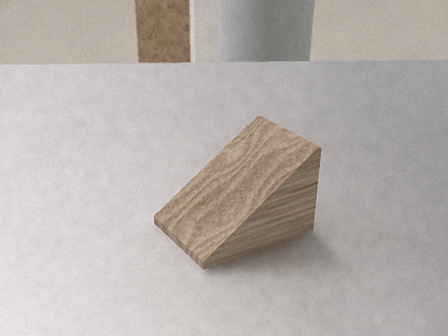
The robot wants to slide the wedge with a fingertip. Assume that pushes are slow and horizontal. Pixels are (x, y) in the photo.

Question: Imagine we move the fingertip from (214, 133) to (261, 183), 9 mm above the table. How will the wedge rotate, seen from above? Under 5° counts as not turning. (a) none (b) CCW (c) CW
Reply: c
